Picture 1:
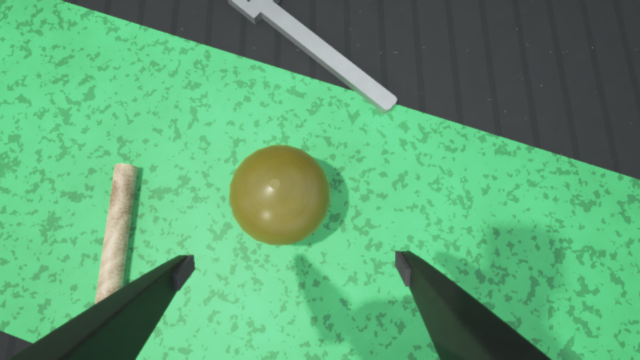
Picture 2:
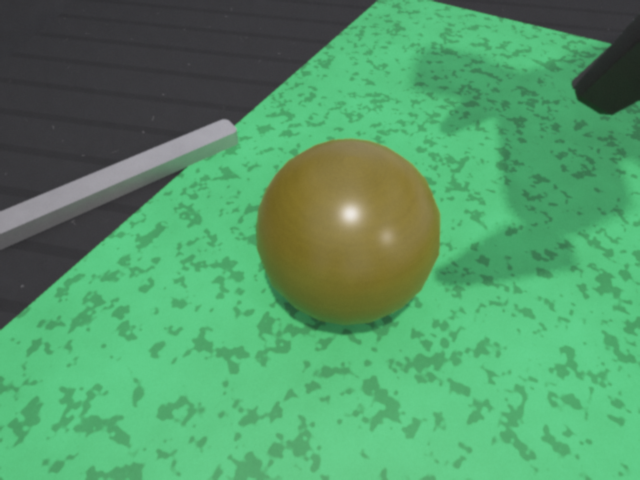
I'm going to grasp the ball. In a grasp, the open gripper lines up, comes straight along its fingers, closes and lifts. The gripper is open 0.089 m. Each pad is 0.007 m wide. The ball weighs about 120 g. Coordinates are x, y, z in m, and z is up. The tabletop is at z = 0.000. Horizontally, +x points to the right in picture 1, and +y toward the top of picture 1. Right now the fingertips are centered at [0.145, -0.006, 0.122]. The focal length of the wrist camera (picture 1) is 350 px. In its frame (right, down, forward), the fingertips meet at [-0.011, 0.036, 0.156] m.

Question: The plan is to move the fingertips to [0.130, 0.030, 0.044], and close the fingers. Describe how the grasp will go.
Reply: It's held firmly, and lifts cleanly.
